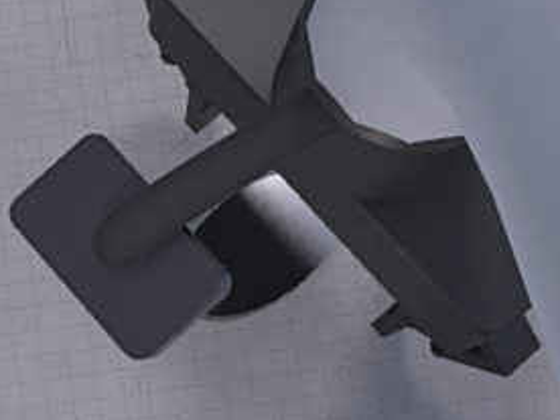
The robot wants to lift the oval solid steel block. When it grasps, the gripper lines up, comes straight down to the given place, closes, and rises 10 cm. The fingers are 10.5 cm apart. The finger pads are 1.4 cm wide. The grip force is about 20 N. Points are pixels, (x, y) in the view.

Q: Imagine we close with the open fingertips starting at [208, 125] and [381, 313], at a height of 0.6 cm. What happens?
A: It's held firmly, and lifts cleanly.
